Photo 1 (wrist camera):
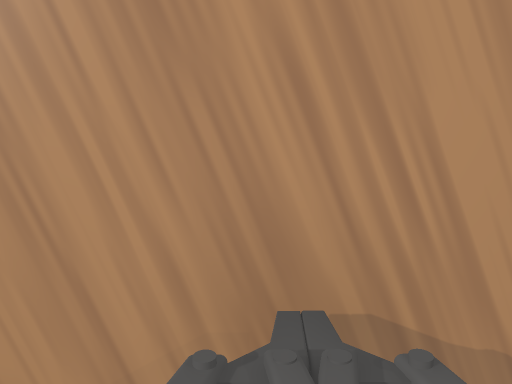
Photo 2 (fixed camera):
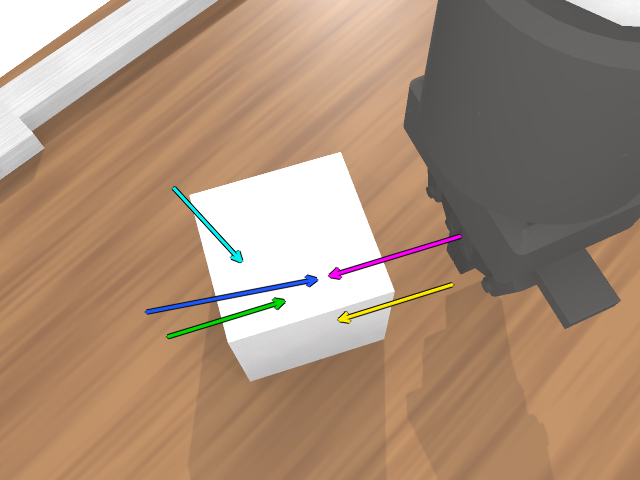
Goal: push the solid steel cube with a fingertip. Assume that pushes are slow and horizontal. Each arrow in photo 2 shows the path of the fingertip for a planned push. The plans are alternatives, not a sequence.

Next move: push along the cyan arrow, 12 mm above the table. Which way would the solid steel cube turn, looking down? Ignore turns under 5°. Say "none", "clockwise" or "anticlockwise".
anticlockwise

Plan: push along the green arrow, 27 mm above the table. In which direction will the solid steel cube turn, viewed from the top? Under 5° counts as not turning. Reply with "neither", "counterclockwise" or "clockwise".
counterclockwise
